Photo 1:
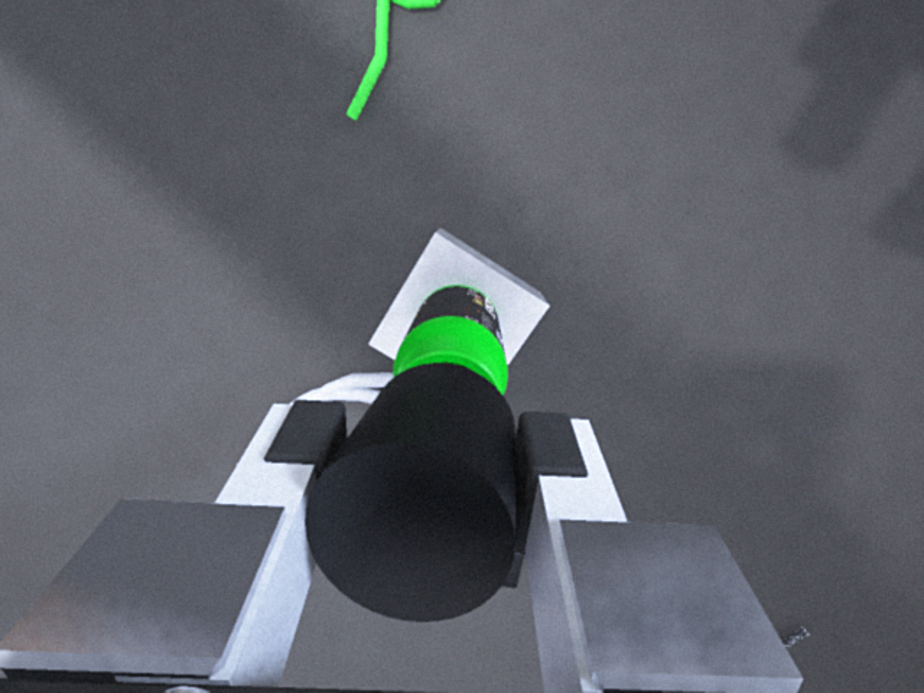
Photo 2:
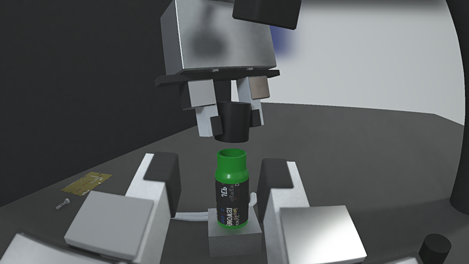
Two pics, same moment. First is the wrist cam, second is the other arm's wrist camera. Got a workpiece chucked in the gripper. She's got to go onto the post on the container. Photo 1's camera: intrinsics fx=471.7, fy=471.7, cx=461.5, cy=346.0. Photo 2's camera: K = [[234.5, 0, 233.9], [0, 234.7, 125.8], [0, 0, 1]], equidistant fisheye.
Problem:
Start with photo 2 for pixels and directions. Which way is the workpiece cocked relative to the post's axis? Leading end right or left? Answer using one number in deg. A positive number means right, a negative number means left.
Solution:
-4
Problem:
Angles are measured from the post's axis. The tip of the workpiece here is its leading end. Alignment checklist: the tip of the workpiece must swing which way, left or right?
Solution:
right
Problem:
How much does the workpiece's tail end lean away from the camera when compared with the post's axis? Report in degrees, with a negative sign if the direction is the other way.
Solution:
3
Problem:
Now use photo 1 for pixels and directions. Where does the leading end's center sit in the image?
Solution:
[442, 431]
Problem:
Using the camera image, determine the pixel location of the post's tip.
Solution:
[445, 406]
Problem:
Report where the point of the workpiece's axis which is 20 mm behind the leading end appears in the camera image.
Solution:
[423, 489]
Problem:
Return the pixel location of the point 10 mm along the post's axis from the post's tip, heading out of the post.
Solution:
[442, 426]
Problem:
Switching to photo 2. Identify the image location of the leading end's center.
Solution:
[231, 139]
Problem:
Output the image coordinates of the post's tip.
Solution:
[231, 152]
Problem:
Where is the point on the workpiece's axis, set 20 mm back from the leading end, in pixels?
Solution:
[232, 115]
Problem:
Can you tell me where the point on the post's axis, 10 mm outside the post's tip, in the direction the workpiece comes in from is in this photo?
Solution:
[231, 141]
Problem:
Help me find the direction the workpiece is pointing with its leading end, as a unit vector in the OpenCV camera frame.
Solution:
[-0.05, 0.99, 0.16]
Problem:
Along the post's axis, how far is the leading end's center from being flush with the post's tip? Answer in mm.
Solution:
12.2 mm
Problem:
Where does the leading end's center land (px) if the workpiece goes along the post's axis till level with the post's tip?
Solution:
[231, 152]
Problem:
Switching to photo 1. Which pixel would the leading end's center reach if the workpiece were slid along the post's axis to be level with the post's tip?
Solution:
[445, 405]
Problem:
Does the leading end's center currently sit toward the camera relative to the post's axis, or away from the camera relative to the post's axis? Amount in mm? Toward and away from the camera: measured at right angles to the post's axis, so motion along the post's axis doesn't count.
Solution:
0.1 mm toward
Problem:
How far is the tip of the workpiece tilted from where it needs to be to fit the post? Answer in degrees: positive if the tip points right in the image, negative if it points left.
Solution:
+5°
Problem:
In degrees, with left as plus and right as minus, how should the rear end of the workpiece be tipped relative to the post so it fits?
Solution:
-5°
